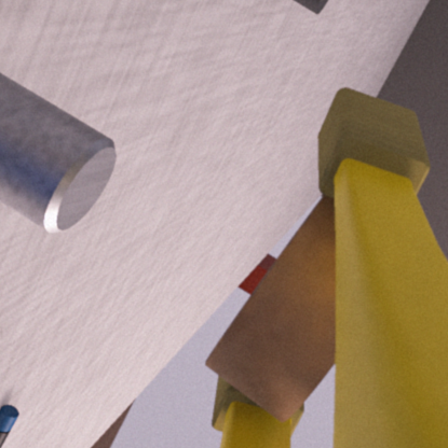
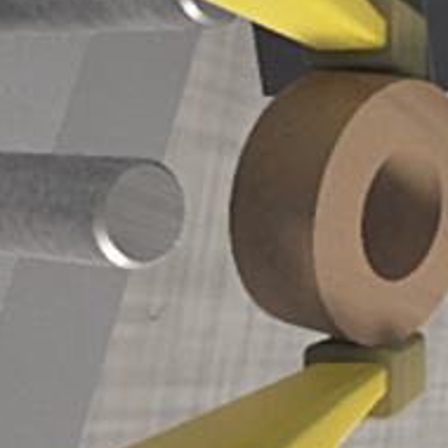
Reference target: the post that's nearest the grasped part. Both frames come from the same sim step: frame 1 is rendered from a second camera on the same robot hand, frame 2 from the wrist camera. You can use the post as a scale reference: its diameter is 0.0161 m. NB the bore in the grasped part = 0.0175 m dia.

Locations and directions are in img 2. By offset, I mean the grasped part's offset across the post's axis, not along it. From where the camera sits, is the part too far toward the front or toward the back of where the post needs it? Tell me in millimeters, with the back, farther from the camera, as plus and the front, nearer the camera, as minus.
+3 mm
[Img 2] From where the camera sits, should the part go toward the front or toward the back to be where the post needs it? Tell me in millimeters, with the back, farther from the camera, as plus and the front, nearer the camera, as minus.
-3 mm
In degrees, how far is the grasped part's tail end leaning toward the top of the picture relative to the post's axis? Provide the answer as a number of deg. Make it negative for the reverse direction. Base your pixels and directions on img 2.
-6
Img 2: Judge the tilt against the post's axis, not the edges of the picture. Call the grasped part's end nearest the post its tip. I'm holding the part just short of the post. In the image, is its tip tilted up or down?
Up
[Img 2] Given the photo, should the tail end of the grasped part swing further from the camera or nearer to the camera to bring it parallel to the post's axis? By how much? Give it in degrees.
0°
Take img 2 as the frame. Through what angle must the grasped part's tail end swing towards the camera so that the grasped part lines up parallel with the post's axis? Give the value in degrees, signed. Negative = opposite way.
0
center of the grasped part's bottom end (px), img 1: (276, 263)
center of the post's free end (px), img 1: (87, 188)
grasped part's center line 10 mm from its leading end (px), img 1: (333, 304)
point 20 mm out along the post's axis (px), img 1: (202, 259)
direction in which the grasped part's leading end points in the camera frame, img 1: [-0.81, -0.58, 0.08]
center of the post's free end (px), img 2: (146, 213)
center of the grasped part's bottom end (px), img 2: (323, 198)
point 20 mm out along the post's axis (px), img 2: (251, 222)
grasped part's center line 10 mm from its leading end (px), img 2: (384, 210)
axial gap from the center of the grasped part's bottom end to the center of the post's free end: 29 mm
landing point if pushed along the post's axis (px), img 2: (165, 188)
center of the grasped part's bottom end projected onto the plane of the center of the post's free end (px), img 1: (106, 161)
